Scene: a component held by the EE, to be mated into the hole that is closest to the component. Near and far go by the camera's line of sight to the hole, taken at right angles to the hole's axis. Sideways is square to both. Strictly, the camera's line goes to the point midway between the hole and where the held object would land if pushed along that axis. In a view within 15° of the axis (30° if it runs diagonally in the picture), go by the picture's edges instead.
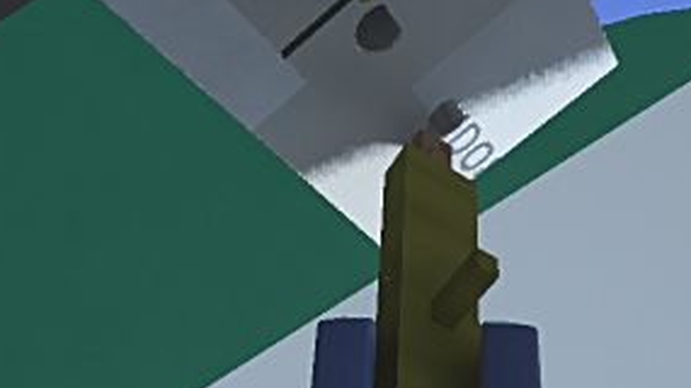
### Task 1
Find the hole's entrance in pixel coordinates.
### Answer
(449, 118)

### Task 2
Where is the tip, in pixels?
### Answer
(431, 145)

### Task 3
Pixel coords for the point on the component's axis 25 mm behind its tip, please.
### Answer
(427, 352)

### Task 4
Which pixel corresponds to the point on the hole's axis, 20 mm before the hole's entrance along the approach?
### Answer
(562, 296)

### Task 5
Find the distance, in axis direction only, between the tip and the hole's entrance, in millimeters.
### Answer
1 mm

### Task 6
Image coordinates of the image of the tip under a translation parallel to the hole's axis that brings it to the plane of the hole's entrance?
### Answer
(426, 137)

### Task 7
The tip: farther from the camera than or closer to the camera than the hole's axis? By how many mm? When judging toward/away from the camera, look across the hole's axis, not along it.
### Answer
0 mm

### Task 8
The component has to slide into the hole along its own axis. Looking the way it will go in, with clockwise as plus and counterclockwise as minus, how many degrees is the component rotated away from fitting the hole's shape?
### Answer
-27°

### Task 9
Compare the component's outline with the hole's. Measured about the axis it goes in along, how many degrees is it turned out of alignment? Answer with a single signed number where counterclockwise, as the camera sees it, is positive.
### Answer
+27 degrees

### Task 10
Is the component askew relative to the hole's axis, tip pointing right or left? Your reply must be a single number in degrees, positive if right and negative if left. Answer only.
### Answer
19

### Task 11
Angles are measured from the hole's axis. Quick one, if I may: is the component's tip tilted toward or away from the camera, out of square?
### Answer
Away

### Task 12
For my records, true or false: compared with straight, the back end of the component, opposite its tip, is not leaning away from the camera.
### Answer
True
